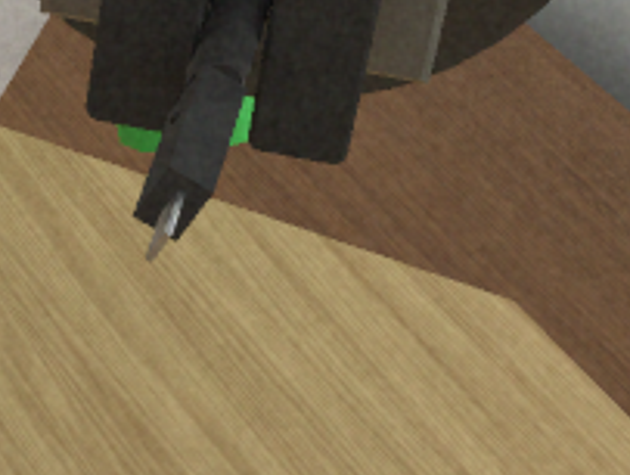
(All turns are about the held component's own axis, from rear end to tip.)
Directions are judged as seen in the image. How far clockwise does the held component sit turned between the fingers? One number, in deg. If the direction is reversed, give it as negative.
+21

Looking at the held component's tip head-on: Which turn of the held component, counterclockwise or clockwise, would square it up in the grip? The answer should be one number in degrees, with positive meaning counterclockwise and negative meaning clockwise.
+21
